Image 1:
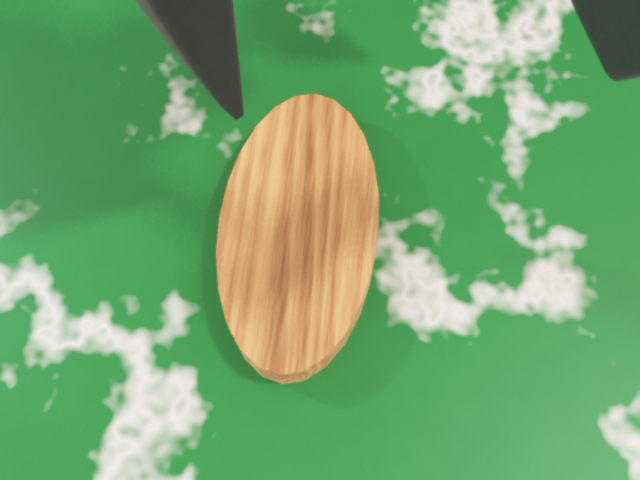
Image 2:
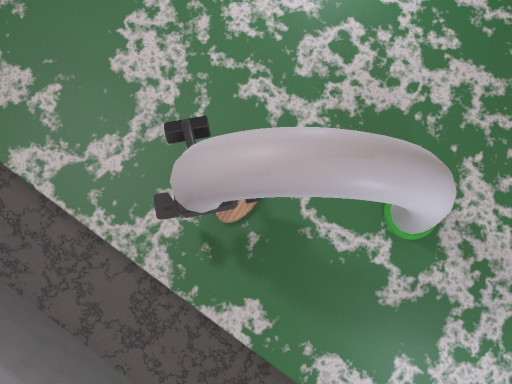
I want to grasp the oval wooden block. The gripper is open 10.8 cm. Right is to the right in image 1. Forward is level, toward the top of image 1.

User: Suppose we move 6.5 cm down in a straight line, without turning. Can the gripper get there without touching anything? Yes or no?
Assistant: No
